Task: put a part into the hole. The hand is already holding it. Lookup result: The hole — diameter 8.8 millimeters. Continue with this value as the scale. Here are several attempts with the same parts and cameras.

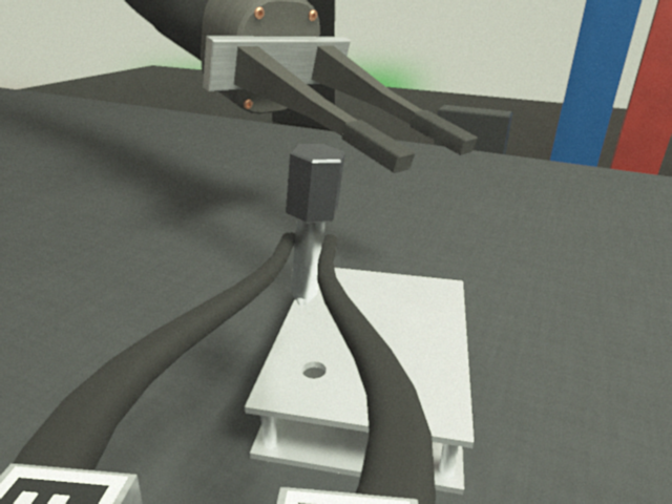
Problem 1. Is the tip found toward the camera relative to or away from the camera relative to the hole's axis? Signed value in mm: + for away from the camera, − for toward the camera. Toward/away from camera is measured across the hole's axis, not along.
1
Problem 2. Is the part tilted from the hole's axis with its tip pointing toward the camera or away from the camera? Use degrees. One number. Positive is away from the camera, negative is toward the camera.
1.3
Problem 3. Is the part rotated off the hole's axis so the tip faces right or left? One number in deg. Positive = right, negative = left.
-6.3
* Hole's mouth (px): (314, 369)
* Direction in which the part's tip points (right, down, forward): [-0.12, 0.86, 0.49]

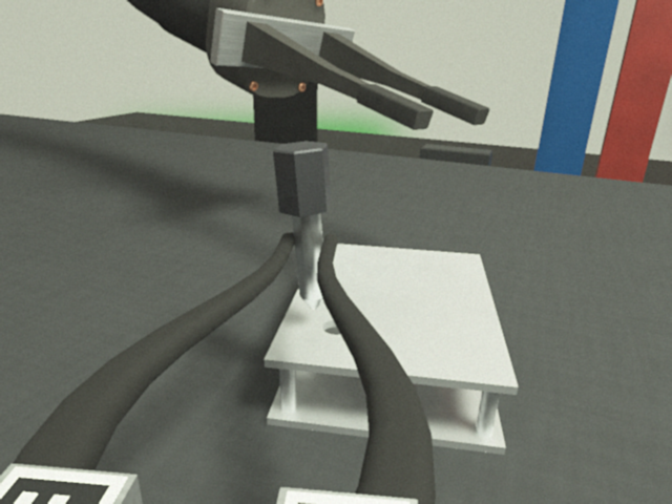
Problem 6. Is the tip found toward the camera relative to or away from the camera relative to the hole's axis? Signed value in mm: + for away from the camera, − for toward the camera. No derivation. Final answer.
1
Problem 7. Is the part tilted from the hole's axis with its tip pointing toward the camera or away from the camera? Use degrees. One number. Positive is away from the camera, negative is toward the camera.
-0.7
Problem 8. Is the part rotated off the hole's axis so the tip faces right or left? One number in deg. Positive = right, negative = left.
4.3
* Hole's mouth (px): (335, 327)
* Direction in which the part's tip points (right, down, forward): [0.06, 0.92, 0.39]

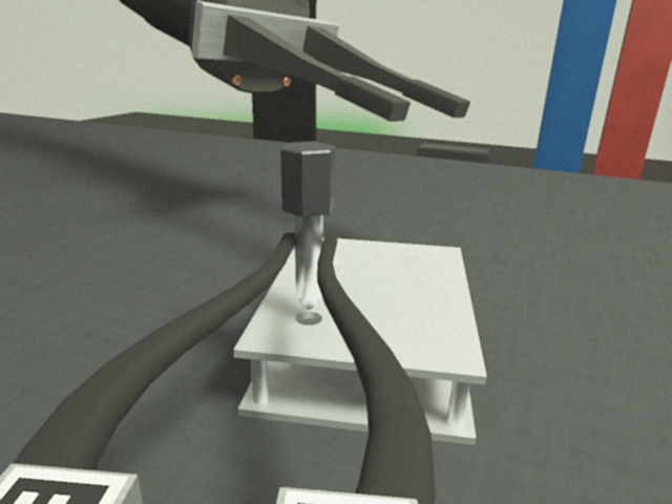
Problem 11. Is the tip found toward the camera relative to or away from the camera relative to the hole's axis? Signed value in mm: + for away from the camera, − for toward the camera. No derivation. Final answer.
0
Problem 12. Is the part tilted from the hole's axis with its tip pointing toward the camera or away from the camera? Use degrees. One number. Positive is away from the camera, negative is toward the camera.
0.0
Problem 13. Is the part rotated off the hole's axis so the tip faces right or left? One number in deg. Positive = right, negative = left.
0.0
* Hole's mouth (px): (308, 318)
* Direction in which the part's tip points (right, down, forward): [-0.02, 0.92, 0.40]

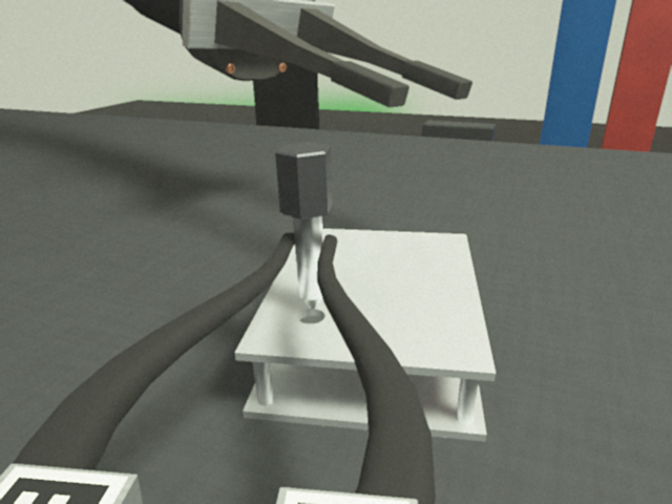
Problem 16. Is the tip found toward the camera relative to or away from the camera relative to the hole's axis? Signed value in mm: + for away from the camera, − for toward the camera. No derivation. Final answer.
4
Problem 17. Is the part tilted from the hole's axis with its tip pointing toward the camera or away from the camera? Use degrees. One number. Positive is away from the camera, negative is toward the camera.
0.0
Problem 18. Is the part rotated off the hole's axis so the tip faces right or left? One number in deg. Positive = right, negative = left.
0.4
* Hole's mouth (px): (311, 316)
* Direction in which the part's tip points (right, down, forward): [0.03, 0.90, 0.43]

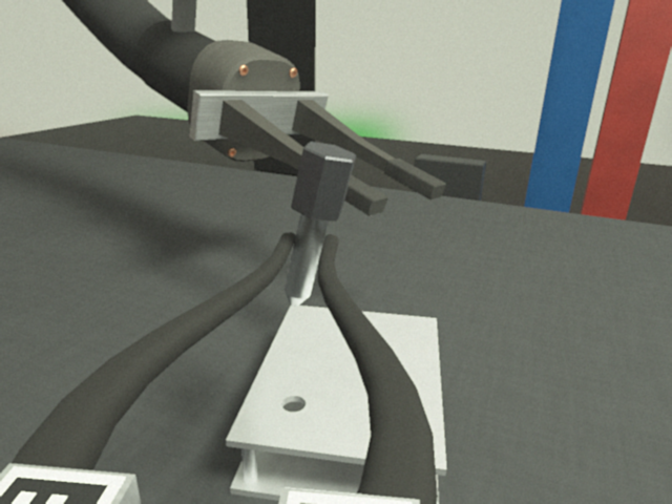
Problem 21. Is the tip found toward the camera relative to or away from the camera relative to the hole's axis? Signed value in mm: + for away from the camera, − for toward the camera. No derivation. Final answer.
-3
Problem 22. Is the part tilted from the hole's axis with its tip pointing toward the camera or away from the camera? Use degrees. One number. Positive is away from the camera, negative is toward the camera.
3.5
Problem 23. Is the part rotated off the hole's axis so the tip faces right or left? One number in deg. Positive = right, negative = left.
-12.2
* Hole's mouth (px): (293, 403)
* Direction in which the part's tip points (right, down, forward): [-0.23, 0.88, 0.42]

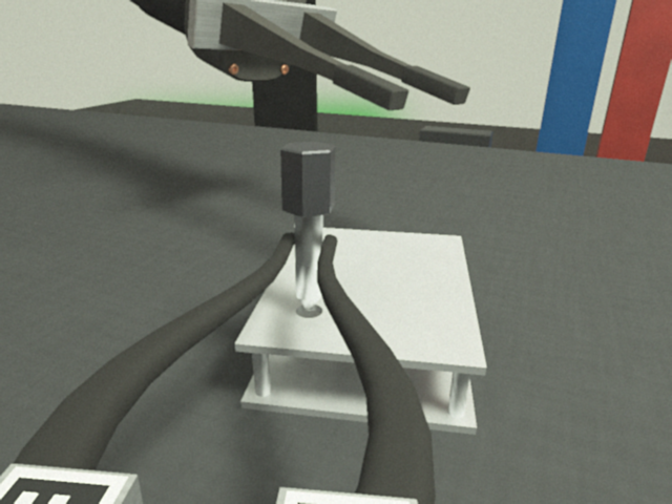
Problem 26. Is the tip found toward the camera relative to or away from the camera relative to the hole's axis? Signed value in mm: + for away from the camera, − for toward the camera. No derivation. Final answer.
-1
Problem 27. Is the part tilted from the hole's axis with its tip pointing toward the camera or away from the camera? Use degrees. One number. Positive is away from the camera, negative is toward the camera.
-1.7
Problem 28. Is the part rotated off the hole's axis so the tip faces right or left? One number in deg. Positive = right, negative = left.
-1.1
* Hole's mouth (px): (309, 310)
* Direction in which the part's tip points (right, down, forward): [-0.02, 0.92, 0.40]

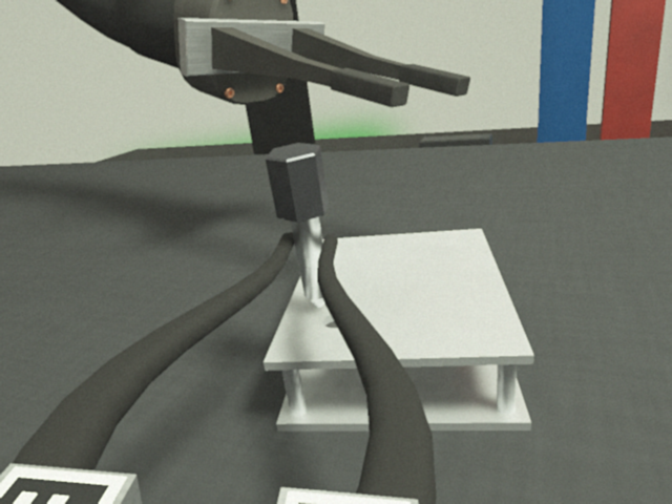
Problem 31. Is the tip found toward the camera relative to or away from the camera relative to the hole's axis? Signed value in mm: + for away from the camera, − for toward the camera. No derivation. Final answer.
9
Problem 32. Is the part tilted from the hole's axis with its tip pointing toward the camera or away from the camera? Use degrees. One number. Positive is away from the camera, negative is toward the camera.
5.6
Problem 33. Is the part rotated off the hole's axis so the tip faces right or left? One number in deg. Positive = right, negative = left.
0.9
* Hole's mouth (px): (336, 320)
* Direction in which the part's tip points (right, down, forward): [0.13, 0.87, 0.47]

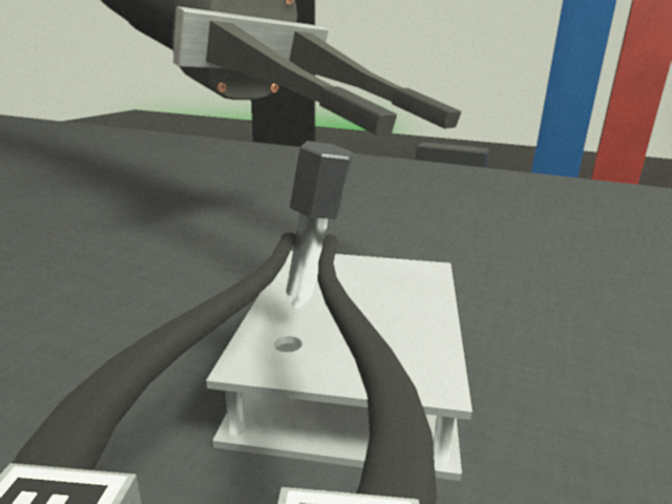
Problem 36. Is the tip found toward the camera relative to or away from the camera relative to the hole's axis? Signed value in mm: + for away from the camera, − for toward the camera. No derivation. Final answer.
10
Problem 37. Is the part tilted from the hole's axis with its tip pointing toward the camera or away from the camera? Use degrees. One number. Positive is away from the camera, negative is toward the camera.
1.5
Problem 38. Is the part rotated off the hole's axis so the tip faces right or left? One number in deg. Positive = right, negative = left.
-10.5
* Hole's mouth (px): (288, 344)
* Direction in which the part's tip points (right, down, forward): [-0.20, 0.89, 0.40]
